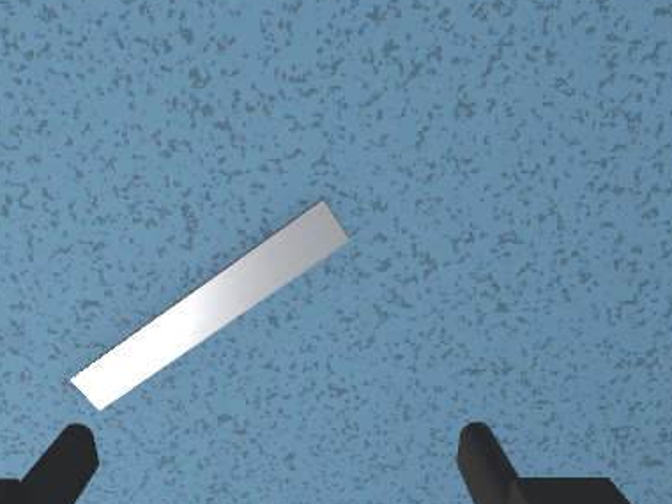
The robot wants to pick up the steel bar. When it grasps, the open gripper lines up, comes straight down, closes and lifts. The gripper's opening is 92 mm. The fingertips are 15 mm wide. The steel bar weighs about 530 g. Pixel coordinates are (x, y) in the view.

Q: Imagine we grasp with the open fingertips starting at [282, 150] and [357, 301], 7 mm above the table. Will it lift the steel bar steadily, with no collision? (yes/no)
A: no
